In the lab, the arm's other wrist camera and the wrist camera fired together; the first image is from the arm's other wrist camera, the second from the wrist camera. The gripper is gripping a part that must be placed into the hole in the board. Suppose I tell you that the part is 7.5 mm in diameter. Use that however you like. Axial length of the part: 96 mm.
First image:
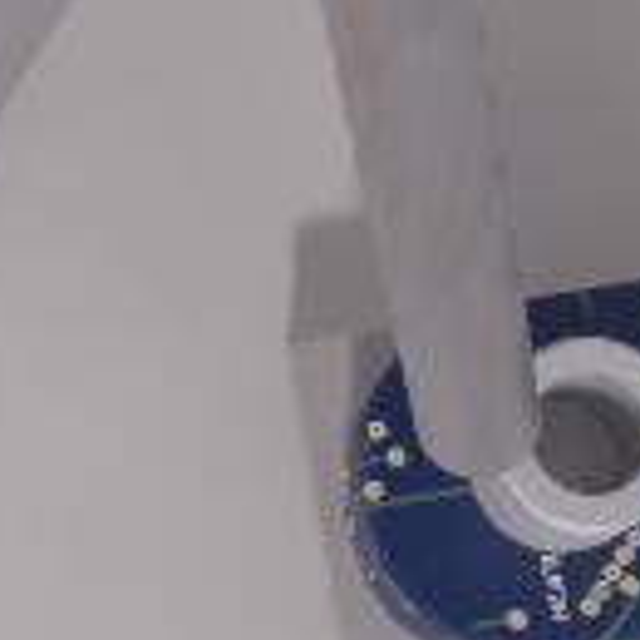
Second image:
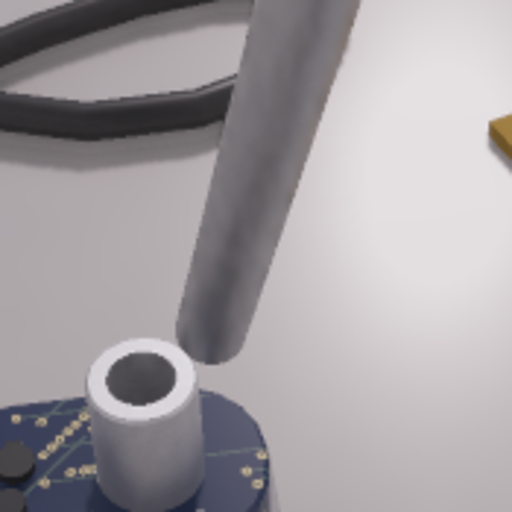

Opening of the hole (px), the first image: (590,433)
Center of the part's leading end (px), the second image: (210,331)
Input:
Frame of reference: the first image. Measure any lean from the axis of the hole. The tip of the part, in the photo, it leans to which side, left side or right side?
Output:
right
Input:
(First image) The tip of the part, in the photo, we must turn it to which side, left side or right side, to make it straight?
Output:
left
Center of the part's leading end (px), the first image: (478,421)
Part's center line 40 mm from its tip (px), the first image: (410,55)
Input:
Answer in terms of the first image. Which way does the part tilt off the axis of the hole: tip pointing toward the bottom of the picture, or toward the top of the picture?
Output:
Down
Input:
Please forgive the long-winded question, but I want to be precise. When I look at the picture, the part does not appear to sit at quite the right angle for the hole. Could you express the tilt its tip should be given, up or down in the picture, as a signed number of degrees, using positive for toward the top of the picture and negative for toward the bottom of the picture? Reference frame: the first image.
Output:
+19°
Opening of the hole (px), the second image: (141,378)
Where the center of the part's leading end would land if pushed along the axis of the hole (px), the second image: (213,377)
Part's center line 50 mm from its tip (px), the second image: (284,81)
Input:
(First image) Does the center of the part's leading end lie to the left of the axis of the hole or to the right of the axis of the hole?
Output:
Left
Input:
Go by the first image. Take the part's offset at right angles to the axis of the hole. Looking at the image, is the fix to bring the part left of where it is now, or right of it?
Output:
The fix is to bring it right.
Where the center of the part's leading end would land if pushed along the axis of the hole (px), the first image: (466,435)
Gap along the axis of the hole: 7.2 mm
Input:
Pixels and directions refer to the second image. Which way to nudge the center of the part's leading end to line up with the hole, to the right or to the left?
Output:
Left
